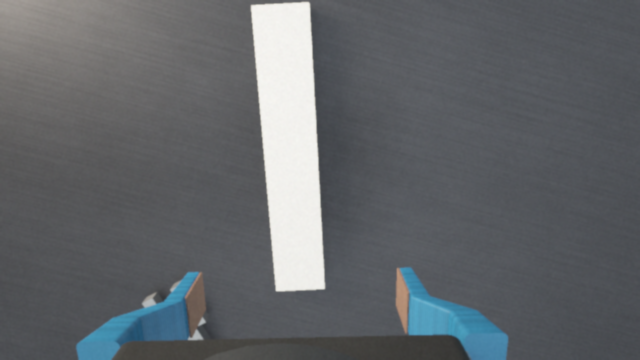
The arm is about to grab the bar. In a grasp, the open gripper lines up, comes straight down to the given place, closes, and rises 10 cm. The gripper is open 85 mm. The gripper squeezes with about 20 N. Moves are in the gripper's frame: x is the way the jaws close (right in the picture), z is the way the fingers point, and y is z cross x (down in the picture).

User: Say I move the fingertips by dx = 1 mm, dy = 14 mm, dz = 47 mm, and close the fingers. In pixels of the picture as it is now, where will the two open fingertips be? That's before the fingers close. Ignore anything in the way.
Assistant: [231, 270] and [381, 267]

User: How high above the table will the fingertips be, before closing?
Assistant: 27 mm

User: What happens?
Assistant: The fingers miss it, and close on air.
